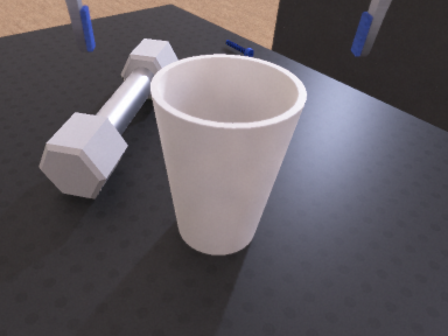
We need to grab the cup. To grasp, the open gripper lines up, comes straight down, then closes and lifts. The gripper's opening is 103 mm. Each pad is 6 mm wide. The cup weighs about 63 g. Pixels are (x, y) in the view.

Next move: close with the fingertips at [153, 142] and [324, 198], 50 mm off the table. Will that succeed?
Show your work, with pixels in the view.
Way in: clear.
The fingers overlap it by 46 mm from their tips.
Width at the pads: 67 mm
Once gripped, the pads press on it head-on.
Weight: about 63 g
Center of mass: [221, 170], 1 mm horizontally from the middle of where it's gripped
The pads can hold that.
Answer: Yes.
